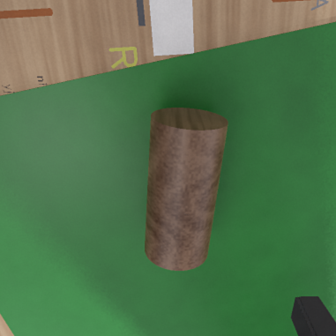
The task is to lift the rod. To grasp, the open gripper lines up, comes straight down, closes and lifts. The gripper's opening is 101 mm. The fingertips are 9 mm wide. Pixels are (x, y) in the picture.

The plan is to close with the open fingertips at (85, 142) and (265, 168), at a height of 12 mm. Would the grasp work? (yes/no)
yes
